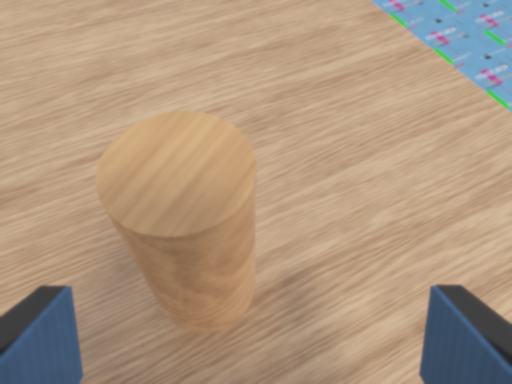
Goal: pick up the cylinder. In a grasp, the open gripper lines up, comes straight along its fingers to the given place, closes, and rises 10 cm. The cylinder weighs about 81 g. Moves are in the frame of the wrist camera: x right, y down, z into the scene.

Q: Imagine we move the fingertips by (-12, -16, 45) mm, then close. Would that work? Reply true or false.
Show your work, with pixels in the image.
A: Open fingertips: (102, 234) and (330, 234)
Their height above the table: 59 mm
Way in: clear.
The fingers overlap it by 30 mm from their tips.
Width at the pads: 44 mm
Once gripped, the pads press on it about 5° from head-on.
Weight: about 81 g
Center of mass: (195, 239)
The pads can hold that.
Answer: true

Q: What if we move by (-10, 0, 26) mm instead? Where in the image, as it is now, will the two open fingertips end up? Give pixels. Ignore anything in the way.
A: (85, 298) and (350, 298)
